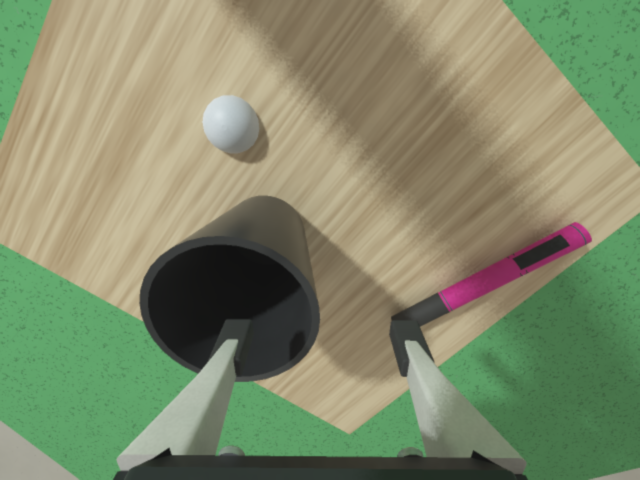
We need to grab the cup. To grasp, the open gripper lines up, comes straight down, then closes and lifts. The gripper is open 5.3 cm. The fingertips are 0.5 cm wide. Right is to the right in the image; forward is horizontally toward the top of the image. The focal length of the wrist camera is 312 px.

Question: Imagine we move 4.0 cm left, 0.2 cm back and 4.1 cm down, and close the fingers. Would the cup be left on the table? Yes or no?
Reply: Yes

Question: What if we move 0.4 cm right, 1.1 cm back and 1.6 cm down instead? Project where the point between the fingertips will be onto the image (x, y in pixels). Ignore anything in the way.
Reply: (330, 323)

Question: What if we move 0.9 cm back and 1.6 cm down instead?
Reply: (321, 319)

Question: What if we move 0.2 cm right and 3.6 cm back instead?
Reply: (324, 393)

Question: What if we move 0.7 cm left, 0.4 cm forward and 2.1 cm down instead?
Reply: (304, 288)
